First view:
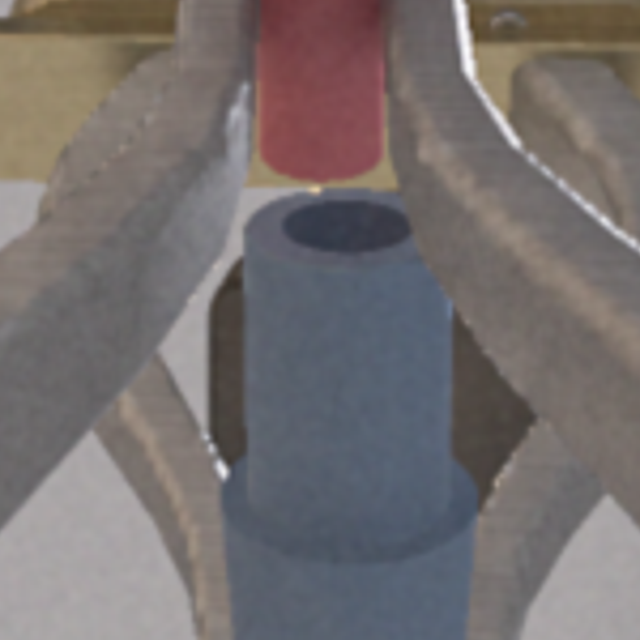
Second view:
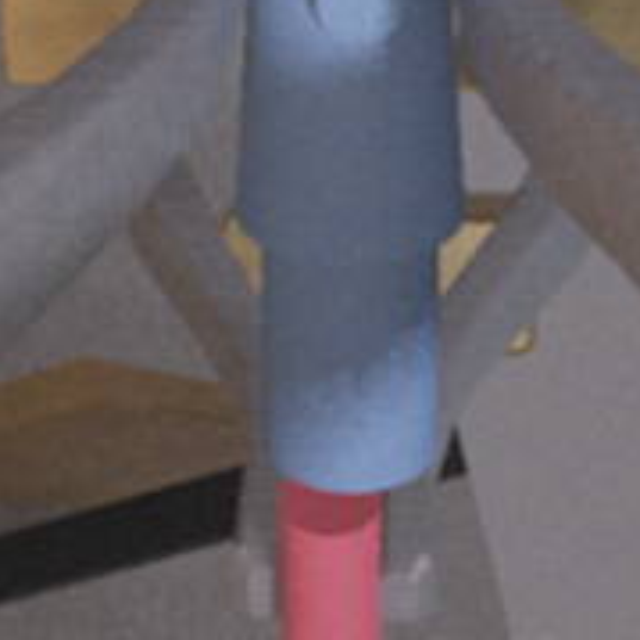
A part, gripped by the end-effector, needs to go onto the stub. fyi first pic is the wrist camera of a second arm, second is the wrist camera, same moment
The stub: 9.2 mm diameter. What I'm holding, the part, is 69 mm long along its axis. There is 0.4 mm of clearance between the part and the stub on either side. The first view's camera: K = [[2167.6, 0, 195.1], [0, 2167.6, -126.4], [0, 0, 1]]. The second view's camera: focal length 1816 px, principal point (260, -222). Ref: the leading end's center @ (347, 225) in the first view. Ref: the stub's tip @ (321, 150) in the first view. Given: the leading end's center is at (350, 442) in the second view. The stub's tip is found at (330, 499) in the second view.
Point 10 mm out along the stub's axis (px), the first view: (322, 266)
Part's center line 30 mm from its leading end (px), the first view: (348, 582)
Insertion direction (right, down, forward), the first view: [-0.03, -0.92, -0.38]
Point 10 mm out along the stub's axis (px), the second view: (328, 408)
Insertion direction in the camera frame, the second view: [0.02, 0.94, 0.35]
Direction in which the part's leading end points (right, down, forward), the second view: [0.01, 0.98, 0.22]
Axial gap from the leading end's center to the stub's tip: 6.3 mm
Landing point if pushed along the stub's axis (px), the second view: (350, 499)
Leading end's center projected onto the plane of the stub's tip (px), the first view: (347, 151)
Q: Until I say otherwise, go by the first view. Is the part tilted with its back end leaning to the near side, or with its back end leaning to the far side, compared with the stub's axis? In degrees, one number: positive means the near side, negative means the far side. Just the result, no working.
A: 8
